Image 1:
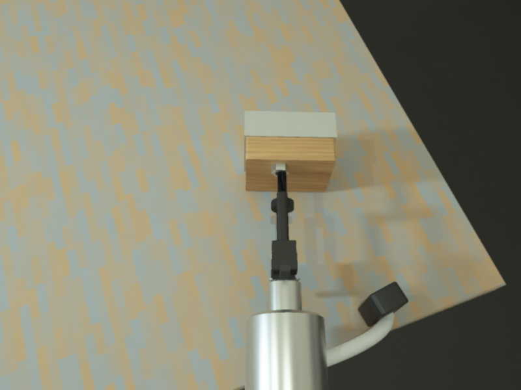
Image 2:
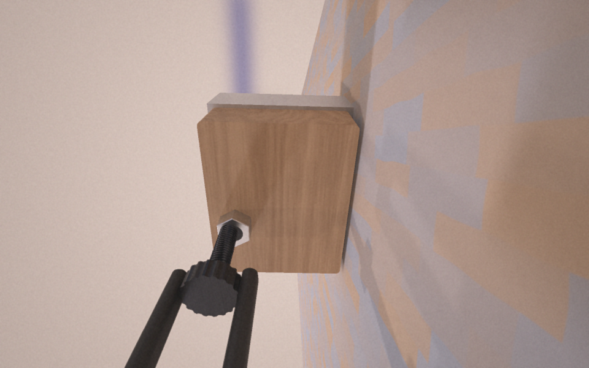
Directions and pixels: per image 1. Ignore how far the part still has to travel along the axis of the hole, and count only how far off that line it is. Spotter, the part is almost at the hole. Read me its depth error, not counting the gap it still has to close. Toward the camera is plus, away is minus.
+1.9 mm
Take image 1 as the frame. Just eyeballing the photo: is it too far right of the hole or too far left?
It's too far right.
